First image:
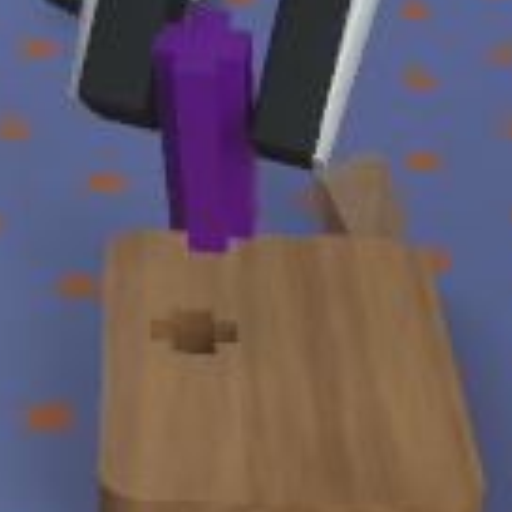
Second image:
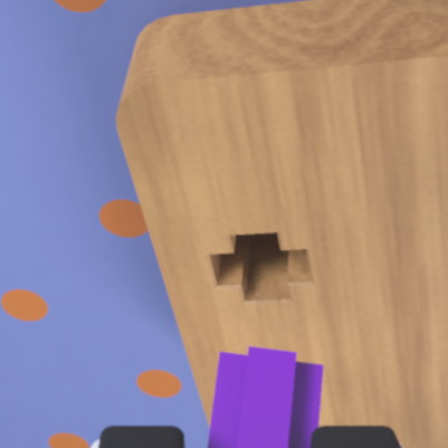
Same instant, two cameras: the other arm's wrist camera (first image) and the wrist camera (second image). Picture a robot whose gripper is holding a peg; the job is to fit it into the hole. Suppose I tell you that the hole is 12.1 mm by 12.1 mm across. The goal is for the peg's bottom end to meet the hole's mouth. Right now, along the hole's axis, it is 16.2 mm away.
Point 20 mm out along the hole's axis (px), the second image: x=249, y=402
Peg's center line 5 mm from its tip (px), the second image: x=265, y=409
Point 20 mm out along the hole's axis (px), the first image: x=198, y=201

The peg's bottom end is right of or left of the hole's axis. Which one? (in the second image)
Right

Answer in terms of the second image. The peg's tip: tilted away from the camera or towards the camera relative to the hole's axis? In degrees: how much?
Towards, 20°

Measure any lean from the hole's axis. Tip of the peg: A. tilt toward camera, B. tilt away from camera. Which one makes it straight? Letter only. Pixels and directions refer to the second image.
B

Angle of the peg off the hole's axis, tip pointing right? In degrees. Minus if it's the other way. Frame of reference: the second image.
+2

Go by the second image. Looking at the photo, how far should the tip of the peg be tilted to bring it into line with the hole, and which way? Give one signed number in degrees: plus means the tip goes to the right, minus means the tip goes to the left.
-2°
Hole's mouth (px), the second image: x=260, y=270
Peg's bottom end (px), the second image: x=270, y=365
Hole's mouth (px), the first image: x=193, y=329

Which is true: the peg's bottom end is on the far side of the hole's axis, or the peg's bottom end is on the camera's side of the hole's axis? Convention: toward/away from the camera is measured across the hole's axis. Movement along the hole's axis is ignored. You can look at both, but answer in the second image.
Camera's side

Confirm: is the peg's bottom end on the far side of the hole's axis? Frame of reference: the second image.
No

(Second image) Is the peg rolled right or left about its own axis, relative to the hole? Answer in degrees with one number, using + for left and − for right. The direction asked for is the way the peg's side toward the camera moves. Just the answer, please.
-12
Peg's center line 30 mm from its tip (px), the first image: x=203, y=53
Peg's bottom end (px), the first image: x=215, y=221
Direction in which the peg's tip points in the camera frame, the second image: [0.14, -0.88, 0.46]
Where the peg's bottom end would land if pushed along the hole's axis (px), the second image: x=277, y=260
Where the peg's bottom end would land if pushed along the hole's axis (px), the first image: x=210, y=324
